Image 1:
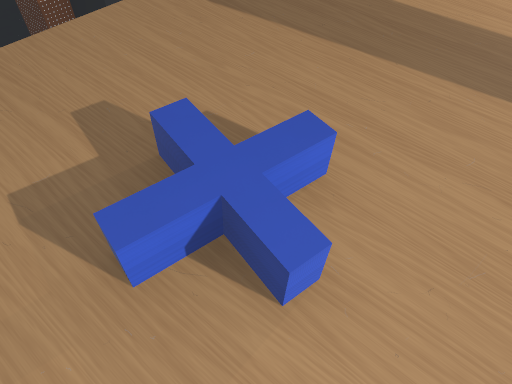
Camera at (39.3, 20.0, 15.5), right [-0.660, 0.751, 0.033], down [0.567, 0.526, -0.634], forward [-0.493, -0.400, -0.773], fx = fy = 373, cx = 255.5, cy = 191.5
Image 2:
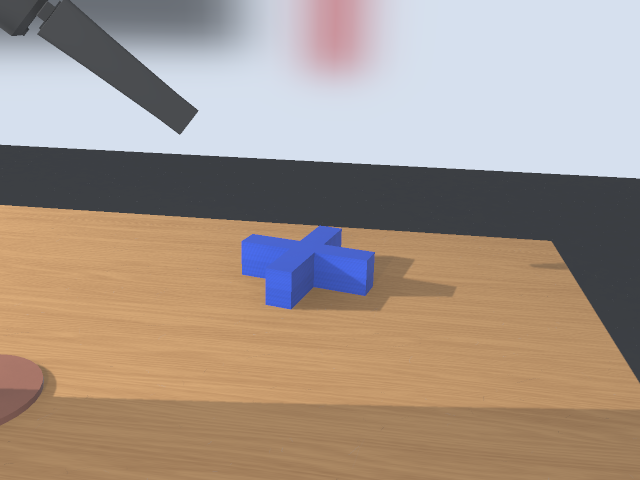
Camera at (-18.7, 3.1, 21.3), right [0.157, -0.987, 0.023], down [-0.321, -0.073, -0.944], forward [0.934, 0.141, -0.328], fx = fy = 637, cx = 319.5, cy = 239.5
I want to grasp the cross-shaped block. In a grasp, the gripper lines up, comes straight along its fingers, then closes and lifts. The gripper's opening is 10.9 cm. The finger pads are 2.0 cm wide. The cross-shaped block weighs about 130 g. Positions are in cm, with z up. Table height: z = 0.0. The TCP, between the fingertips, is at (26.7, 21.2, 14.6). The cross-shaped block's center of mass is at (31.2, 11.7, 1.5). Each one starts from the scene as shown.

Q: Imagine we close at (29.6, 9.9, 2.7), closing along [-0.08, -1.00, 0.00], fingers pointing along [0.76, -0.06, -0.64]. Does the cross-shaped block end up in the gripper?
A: Yes.

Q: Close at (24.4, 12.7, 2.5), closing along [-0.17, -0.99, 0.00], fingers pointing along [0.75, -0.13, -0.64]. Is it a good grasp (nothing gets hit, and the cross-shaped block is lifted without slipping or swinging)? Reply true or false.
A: false

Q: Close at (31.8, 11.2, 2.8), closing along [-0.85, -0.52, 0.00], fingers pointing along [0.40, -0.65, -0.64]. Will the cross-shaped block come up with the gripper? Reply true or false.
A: false
